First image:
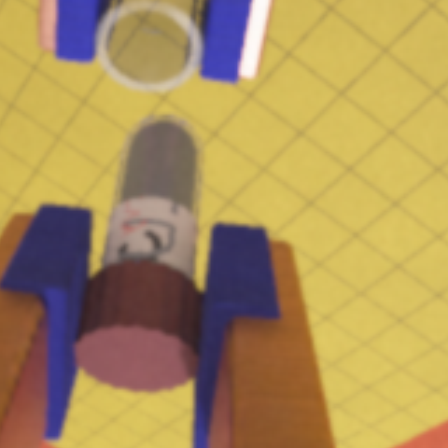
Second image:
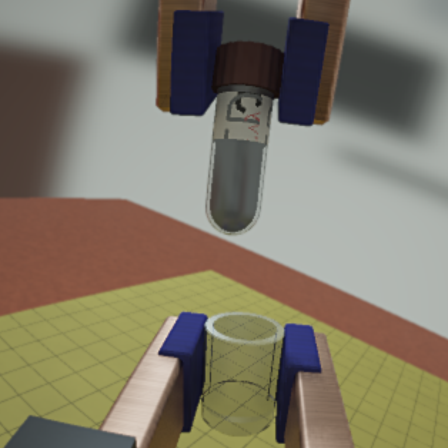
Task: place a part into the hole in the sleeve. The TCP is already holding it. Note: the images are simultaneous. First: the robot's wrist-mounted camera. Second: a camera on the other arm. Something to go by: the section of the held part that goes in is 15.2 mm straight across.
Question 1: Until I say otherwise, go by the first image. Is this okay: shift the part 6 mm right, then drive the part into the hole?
No. That move goes the wrong way. Swing the part's tail end 4° toward the camera, pivoting on its tip. Move the part 6 mm left. Then slide it straight in.
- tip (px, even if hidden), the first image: (166, 128)
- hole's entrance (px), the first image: (148, 48)
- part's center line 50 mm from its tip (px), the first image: (137, 354)
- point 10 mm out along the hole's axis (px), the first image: (142, 73)
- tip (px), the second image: (230, 234)
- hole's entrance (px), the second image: (245, 326)
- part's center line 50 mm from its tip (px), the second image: (250, 57)
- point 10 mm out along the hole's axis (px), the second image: (248, 293)
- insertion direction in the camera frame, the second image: [-0.12, 0.94, 0.33]
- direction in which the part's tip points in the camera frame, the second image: [-0.11, 0.96, 0.26]
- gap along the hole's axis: 26 mm
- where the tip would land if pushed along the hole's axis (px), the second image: (223, 323)
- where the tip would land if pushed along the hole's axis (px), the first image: (177, 55)

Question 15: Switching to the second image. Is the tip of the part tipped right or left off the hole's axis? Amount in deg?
0°
